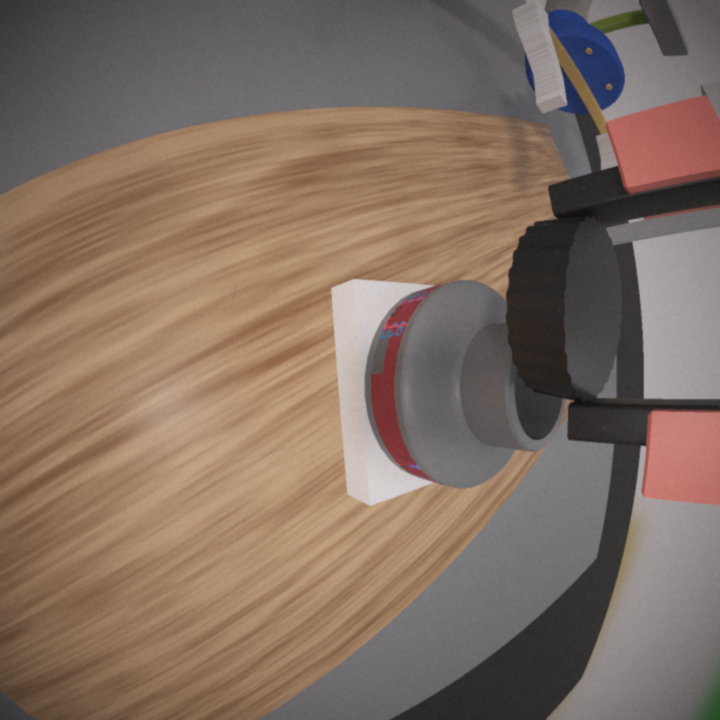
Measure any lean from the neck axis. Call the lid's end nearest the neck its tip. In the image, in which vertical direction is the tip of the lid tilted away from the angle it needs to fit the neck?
Up
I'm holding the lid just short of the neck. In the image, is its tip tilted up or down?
Up
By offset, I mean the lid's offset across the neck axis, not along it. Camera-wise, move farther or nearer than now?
Farther
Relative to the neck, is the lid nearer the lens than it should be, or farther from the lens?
Nearer
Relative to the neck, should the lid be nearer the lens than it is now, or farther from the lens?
Farther
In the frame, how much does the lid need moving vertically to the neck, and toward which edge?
24.1 mm, toward the bottom edge
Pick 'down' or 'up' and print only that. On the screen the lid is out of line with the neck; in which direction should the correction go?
down
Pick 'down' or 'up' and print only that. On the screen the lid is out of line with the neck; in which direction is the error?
up
